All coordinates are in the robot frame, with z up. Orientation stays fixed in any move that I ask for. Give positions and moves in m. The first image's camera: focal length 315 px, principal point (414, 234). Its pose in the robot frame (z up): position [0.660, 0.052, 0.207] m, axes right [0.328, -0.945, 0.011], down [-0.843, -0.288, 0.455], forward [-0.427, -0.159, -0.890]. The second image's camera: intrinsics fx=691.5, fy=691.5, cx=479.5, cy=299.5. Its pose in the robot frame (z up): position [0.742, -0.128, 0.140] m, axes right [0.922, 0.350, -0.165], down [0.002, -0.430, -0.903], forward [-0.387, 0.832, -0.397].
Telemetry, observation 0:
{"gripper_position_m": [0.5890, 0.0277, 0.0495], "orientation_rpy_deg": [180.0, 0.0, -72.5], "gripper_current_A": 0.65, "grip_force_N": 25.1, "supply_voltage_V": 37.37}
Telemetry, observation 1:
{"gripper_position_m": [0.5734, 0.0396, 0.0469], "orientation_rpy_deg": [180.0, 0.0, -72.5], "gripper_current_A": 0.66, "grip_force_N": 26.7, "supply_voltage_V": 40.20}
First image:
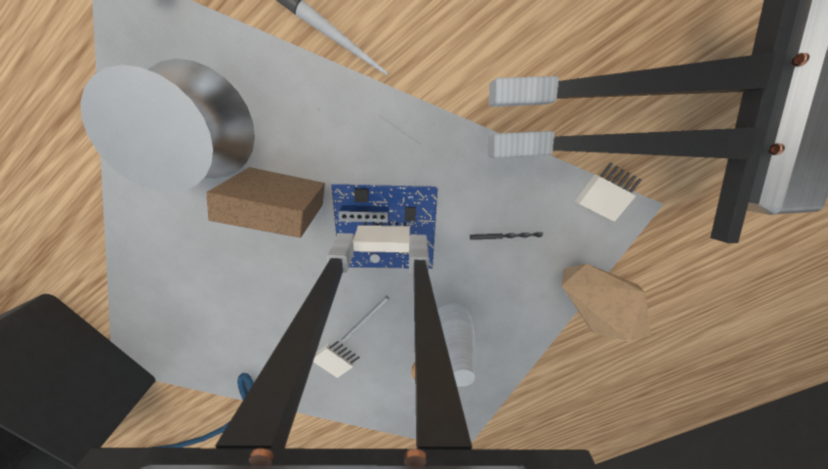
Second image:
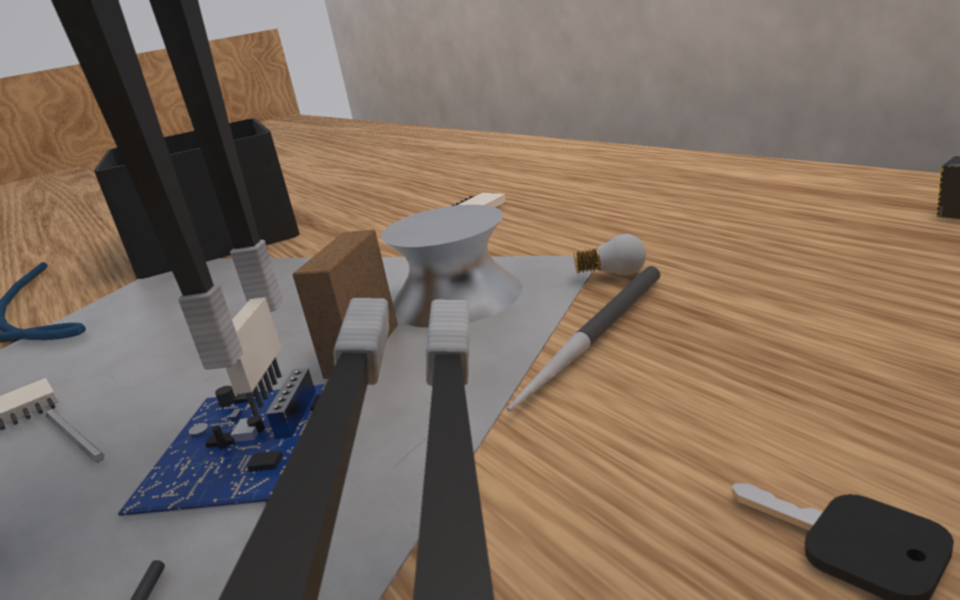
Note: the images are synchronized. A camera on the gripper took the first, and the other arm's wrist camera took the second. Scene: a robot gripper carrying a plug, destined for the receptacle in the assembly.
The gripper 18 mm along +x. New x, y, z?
[0.5914, 0.0396, 0.0469]
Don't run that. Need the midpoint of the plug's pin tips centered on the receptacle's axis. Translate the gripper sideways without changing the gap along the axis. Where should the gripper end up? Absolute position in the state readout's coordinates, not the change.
[0.5697, 0.0542, 0.0469]
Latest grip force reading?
26.7 N
